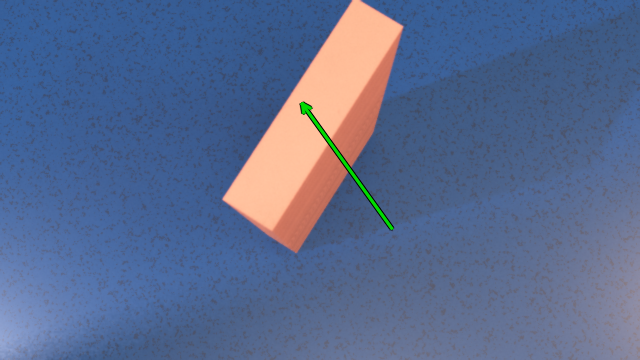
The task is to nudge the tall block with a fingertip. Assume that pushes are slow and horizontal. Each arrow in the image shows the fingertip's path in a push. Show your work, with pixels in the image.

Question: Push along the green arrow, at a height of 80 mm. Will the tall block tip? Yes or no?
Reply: Center of mass: (318, 156)
Path: (391, 228) to (302, 104)
The push is 80 mm up, and the edge of the base is 8 mm past the center of mass.
Tipping takes table friction over about 0.1, and most tables have more.
Answer: Yes
